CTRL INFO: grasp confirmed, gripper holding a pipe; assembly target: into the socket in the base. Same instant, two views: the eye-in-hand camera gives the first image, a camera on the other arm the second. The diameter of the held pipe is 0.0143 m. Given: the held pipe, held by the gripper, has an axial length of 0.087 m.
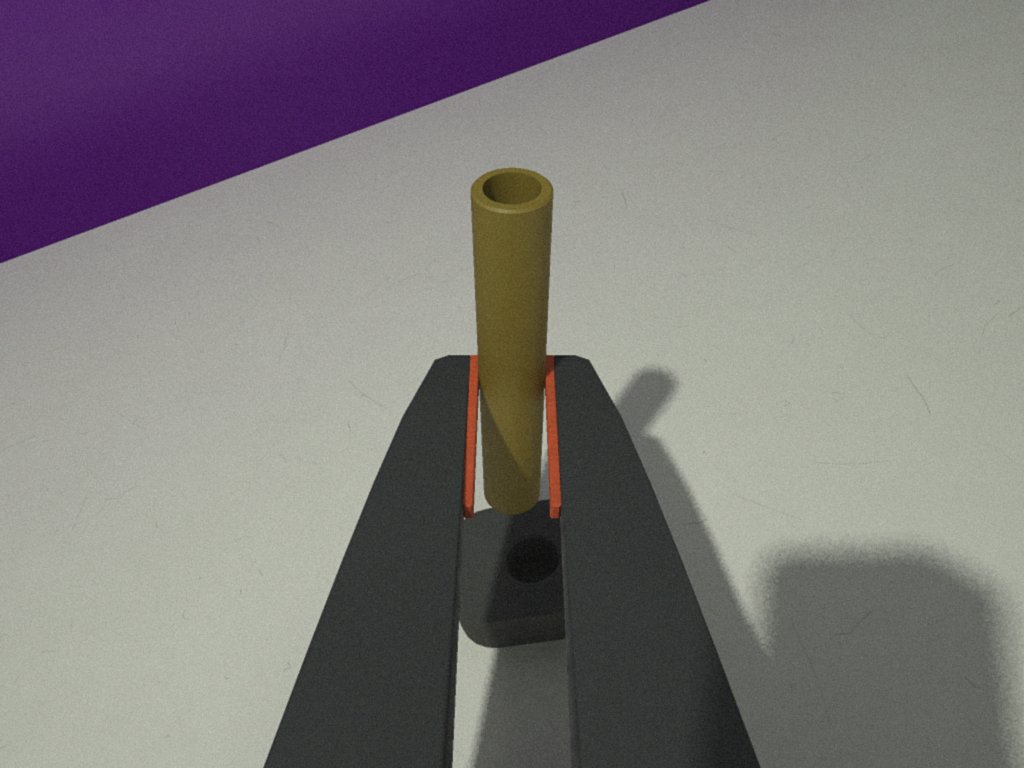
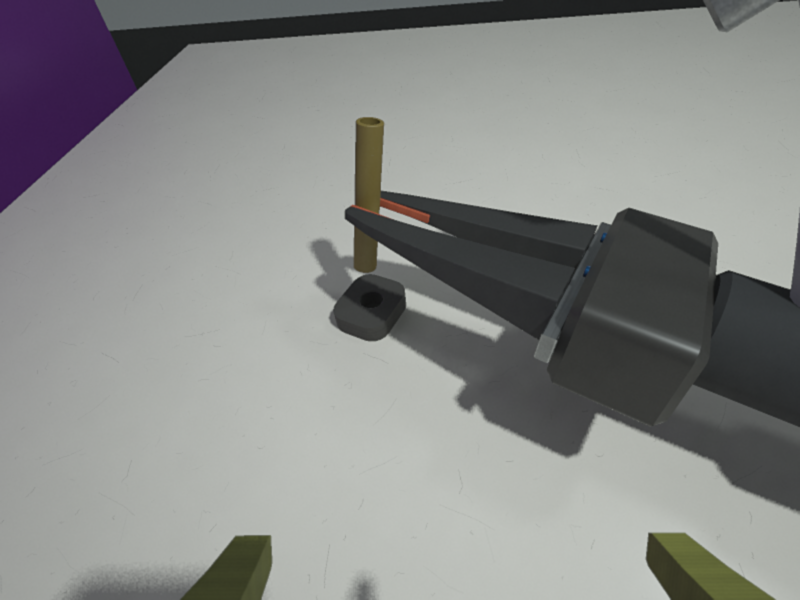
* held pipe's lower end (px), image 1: (512, 490)
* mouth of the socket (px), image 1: (531, 558)
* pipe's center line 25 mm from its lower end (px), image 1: (512, 426)
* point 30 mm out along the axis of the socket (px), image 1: (512, 488)
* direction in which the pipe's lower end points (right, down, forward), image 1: [0.00, 0.69, 0.72]
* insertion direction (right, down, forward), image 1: [0.18, 0.73, 0.65]
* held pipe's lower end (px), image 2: (365, 266)
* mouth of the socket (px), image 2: (371, 299)
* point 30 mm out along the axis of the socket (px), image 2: (365, 264)
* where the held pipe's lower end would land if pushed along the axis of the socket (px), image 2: (371, 299)
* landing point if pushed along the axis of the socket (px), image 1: (531, 558)
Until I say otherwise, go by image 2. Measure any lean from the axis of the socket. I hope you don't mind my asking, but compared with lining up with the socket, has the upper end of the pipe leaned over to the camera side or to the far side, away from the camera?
Far side
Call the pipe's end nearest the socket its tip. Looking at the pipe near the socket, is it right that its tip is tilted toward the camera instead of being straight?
Yes
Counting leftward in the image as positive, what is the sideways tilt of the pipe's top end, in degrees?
-10°
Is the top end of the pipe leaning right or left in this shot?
Right.
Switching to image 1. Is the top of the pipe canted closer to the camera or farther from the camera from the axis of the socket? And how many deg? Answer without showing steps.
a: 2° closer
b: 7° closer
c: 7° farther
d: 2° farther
b
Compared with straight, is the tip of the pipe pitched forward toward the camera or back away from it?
The tip is pitched back away from the camera.
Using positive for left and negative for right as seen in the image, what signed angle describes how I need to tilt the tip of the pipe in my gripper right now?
-9°
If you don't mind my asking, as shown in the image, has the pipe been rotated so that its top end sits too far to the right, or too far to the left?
Its top end sits 9° too far to the right.
